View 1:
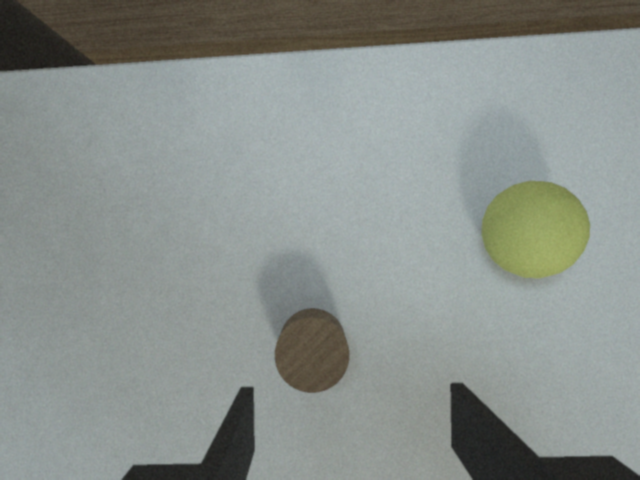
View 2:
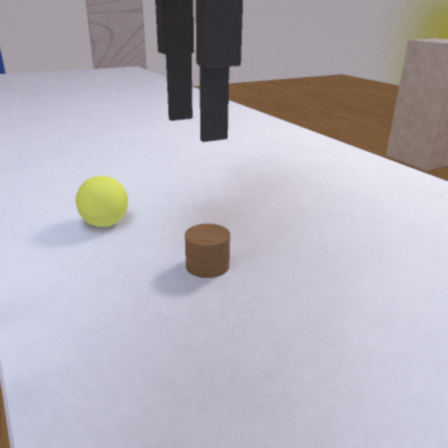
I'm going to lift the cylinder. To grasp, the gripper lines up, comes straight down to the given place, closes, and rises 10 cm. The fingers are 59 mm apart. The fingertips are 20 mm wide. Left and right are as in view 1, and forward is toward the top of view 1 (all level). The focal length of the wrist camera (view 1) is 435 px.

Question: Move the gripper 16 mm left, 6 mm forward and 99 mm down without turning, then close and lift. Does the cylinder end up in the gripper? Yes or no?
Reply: Yes
